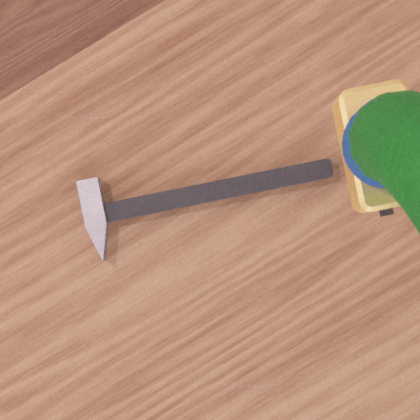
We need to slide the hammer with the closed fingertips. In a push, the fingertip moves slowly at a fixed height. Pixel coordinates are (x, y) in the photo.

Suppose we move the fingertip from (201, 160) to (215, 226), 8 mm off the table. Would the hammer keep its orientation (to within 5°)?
No
